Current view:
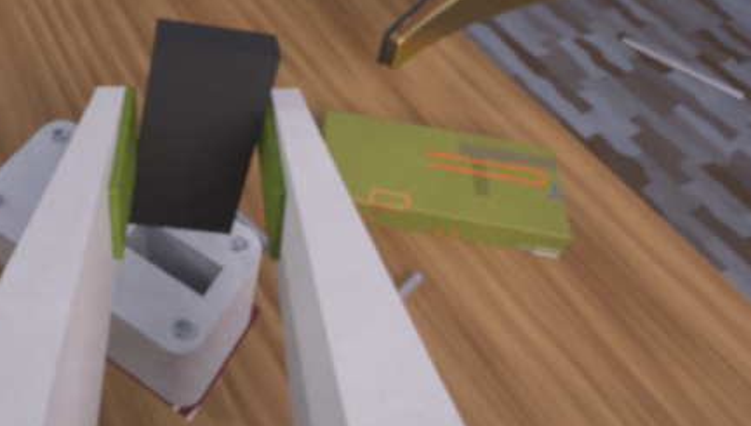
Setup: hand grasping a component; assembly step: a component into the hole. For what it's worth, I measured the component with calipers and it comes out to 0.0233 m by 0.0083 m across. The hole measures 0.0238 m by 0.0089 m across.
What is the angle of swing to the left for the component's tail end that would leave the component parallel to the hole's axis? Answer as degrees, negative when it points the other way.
+10.5

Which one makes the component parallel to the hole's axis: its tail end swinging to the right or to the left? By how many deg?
left, 10.5°

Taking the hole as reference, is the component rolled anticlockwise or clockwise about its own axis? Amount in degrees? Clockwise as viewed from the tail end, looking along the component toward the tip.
anticlockwise, 34.0°

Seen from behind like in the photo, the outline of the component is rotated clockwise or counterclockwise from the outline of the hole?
counterclockwise
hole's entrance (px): [172, 255]
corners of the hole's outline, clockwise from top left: [143, 216], [224, 267], [203, 297], [121, 243]
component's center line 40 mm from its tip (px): [211, 68]

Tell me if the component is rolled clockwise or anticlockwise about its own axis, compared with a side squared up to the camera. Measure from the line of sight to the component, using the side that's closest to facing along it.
anticlockwise

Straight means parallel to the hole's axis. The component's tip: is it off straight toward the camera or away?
Toward, by 15.7°.

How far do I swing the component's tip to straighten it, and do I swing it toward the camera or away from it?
15.7°, away from the camera
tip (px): [179, 215]

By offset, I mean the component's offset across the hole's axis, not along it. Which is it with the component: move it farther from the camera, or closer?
Move it closer to the camera, 3.0 mm.

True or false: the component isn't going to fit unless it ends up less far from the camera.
True
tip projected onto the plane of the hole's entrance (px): [180, 243]
